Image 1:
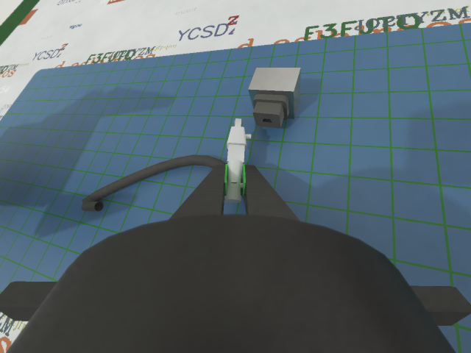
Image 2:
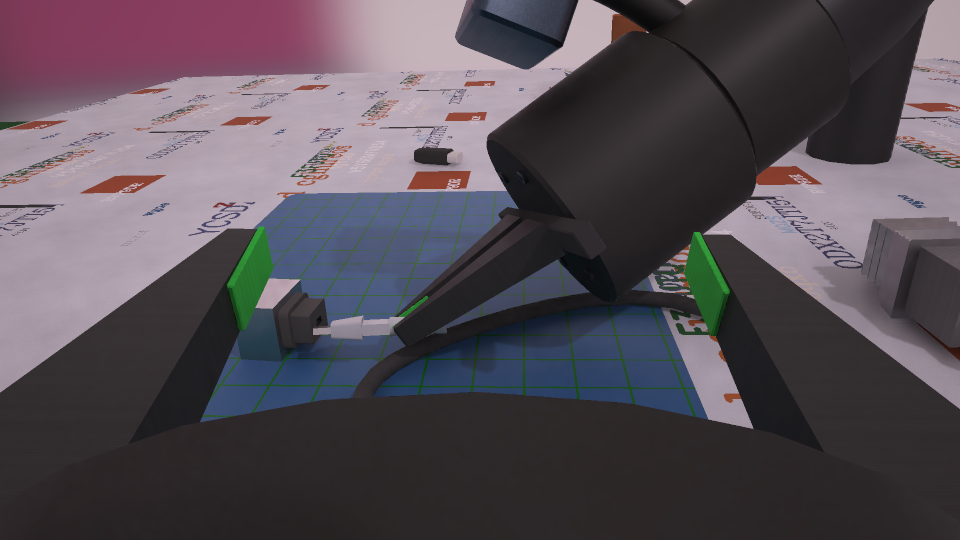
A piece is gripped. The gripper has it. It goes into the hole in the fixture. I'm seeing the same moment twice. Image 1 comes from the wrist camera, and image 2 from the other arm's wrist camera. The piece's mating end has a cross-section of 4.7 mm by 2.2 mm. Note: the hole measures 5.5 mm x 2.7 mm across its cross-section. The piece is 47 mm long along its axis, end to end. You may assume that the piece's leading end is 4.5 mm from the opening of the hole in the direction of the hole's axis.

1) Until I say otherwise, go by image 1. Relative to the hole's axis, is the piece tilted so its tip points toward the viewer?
No
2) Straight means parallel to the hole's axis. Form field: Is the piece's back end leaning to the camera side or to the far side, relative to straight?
The back end leans 4° to the camera side.
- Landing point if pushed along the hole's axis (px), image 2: (301,329)
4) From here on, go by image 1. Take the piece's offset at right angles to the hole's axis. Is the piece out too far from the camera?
Yes
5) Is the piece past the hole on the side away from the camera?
Yes
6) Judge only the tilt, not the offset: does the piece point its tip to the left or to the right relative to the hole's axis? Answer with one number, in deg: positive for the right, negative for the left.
-14
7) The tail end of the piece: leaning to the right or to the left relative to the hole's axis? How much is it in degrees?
14° right
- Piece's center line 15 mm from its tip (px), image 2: (356,328)
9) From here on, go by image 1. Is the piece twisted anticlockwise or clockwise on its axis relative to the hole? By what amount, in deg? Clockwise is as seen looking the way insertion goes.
Unclear from this view: probably between 32° clockwise and 4° clockwise. I'd look again from closer, or from another side.
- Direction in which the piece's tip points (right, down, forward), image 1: [0.06, -0.93, 0.35]
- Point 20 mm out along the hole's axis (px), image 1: (256,151)
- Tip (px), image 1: (238,119)
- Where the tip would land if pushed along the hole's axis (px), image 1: (240,113)
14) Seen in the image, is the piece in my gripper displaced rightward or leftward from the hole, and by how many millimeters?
Leftward, 15 mm
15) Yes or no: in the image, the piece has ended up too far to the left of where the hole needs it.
Yes
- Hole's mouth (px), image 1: (267,120)
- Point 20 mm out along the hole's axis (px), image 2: (370,323)
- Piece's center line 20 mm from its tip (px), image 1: (236,151)
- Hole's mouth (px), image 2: (319,320)
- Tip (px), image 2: (313,330)
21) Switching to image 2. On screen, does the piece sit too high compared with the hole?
No
